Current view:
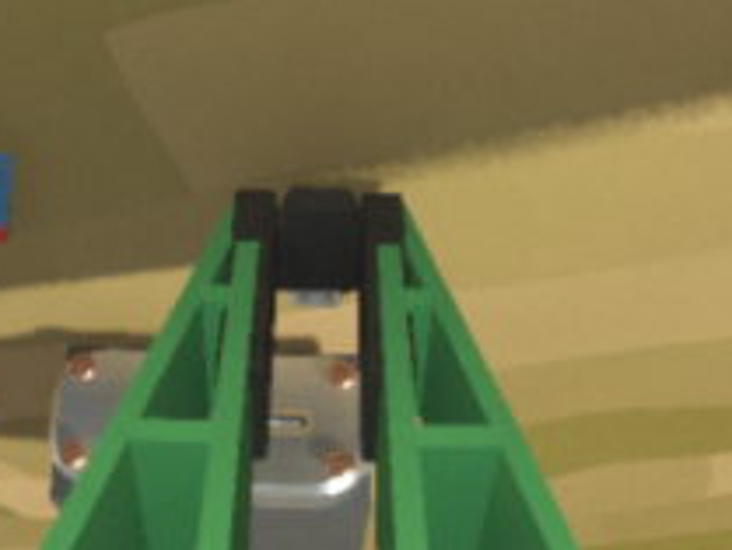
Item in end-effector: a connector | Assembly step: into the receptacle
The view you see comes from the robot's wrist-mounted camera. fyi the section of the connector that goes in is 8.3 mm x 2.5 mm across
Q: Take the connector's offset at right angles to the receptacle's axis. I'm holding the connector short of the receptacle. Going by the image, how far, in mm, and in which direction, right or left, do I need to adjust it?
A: 6 mm, left
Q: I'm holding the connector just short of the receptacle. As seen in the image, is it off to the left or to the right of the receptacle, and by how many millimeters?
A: To the right, 6 mm
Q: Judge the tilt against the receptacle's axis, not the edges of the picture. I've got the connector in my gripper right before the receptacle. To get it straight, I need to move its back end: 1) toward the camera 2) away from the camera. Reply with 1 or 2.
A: 1
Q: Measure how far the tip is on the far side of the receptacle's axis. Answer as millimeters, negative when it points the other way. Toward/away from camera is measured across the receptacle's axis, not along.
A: +7
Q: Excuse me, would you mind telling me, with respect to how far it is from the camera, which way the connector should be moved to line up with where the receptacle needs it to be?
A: Nearer the camera
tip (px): (316, 301)
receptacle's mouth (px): (283, 421)
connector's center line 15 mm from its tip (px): (318, 249)
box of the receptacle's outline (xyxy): [260, 414, 307, 429]
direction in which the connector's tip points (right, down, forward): [-0.04, 0.63, 0.77]
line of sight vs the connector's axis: 30.6°
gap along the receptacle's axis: 35 mm
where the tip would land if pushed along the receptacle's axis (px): (314, 388)
